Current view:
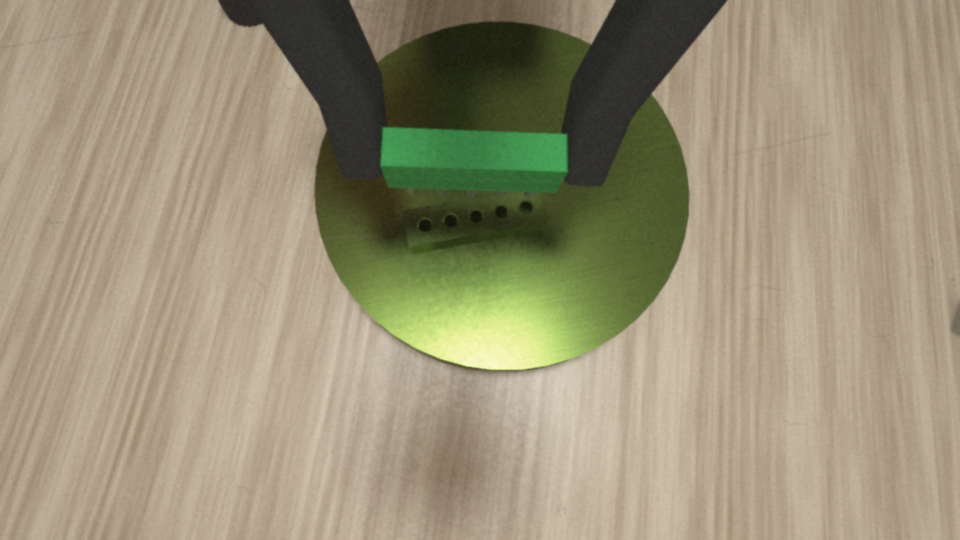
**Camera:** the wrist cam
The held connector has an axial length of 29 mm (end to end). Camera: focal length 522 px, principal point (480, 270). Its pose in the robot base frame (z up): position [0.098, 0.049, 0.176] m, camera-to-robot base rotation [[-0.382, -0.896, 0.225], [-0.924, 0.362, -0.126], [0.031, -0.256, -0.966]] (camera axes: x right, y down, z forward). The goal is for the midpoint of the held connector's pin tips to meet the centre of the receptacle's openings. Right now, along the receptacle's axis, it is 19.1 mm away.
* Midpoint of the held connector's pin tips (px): (471, 192)
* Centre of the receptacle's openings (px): (476, 215)
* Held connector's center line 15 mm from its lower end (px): (473, 172)
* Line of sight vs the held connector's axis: 19°
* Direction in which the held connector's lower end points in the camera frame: [-0.04, 0.18, 0.98]
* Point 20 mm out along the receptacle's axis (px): (477, 189)
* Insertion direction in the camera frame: [-0.03, 0.26, 0.97]
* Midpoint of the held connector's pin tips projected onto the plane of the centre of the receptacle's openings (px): (470, 216)
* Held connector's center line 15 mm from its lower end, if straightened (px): (472, 167)
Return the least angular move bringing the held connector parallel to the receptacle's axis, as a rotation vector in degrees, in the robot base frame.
[1, 4, 0]
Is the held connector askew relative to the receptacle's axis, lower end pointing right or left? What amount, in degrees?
1° left
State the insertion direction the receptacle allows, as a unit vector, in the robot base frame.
[0.00, 0.00, -1.00]
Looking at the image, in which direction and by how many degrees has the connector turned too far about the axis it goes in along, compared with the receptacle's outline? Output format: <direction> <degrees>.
clockwise 12
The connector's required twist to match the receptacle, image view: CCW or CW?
CCW
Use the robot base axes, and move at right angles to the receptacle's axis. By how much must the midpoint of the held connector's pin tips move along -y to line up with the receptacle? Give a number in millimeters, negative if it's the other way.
1.7
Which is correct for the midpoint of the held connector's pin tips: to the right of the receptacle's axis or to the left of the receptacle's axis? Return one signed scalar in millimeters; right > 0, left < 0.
-1.7
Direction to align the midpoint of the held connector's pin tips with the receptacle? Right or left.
Right
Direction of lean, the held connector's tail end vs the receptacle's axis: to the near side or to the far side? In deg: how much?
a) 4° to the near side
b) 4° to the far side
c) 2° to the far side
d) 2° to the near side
a
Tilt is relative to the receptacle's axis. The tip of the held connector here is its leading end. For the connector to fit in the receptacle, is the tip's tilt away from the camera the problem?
Yes
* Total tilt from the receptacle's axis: 5°
